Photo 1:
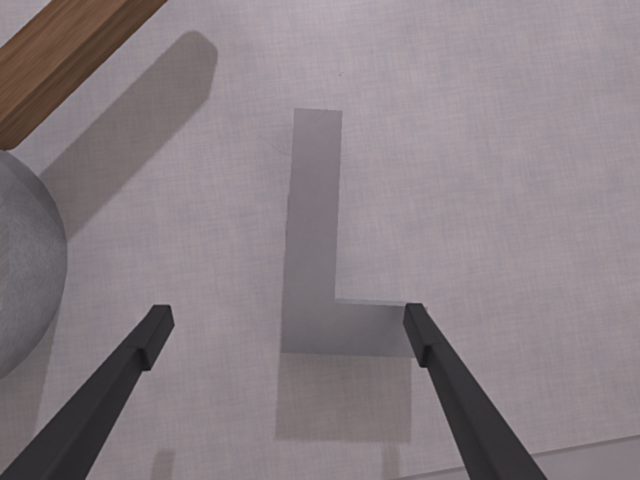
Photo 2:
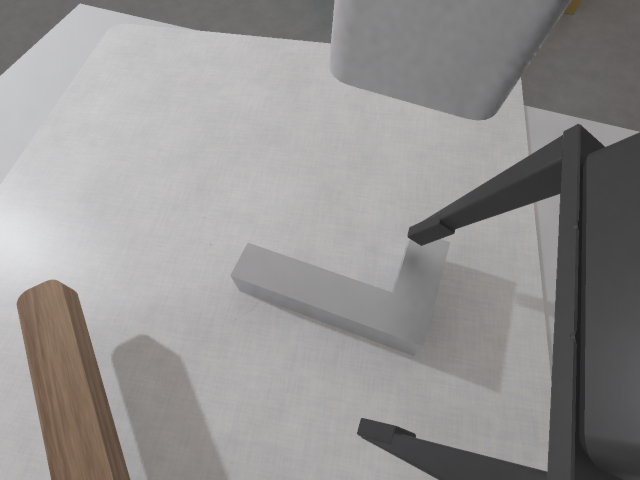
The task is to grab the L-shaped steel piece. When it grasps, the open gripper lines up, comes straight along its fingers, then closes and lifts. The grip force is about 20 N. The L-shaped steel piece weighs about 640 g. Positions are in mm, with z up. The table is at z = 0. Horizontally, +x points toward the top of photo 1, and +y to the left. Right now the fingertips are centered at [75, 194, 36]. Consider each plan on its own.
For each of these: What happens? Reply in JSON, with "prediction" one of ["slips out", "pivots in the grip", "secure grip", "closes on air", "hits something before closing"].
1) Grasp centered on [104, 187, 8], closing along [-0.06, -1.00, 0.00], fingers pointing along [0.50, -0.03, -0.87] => {"prediction": "secure grip"}
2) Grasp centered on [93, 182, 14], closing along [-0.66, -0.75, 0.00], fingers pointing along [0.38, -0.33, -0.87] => {"prediction": "hits something before closing"}
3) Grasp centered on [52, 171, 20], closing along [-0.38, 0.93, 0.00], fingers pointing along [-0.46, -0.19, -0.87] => {"prediction": "slips out"}
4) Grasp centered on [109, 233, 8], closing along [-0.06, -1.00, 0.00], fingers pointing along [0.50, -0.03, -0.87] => {"prediction": "hits something before closing"}
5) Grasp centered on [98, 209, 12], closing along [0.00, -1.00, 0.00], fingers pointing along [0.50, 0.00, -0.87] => {"prediction": "secure grip"}
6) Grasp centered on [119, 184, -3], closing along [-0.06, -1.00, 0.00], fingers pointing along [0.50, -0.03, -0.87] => {"prediction": "hits something before closing"}
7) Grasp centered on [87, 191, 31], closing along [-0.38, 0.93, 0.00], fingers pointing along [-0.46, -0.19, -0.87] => {"prediction": "closes on air"}
